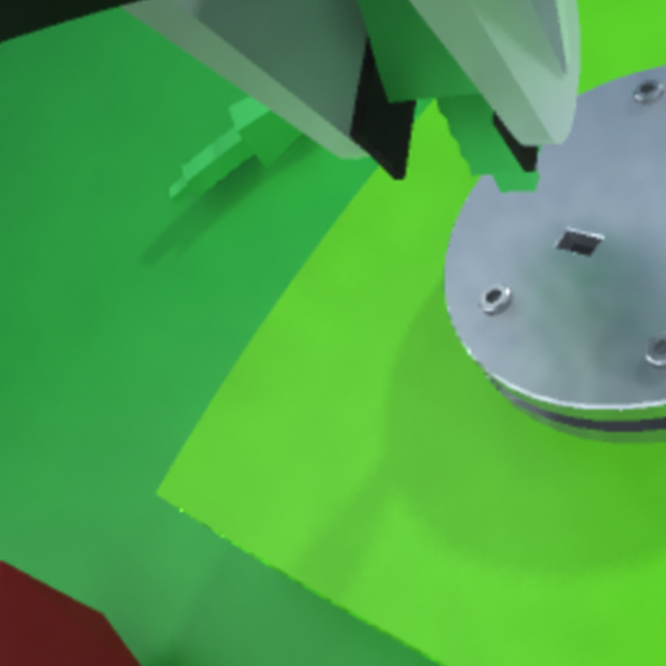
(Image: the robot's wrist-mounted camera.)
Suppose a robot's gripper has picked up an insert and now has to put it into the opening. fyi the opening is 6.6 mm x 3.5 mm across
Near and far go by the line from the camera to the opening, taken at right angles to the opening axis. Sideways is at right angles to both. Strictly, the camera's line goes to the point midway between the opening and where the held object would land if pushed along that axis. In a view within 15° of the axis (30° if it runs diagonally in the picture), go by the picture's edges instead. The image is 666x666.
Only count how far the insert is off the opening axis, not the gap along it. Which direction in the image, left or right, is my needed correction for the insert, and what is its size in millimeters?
Right, 3.5 mm
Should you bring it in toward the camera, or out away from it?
In toward the camera
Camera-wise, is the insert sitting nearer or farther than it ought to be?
farther
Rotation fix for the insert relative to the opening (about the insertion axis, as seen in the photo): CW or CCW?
CW
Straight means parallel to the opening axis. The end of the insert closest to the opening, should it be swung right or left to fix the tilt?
It should be swung right.
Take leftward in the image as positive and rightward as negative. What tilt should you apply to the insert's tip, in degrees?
-4°
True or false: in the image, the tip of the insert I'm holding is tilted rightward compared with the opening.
False
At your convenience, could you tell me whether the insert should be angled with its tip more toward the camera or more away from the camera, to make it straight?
Toward
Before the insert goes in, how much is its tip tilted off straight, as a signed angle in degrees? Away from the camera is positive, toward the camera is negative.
+4°
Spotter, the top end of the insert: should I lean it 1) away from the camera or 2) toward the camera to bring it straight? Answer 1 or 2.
1
